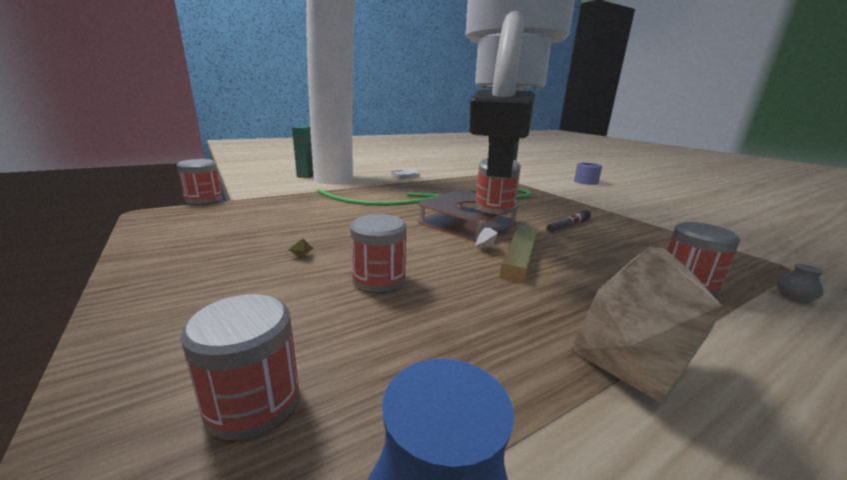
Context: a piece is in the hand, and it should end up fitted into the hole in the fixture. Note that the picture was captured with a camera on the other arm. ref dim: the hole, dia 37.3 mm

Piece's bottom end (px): (494,207)
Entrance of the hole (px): (474,206)
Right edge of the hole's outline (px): (494,208)
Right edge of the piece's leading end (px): (512,209)
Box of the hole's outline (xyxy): [454, 201, 494, 212]
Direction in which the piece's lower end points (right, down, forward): [-0.01, 0.88, 0.48]
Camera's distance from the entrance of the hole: 34.2 cm
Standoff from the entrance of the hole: 3.8 mm
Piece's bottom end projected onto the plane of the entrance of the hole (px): (494,211)
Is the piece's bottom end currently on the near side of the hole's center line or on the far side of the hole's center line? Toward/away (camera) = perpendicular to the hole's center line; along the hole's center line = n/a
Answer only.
Near side
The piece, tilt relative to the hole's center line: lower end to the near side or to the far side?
Far side
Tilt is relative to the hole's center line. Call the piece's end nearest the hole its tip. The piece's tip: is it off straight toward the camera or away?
Away, by 6°.
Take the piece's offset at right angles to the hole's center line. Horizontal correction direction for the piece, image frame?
left
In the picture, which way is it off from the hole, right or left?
right
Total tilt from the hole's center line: 6°
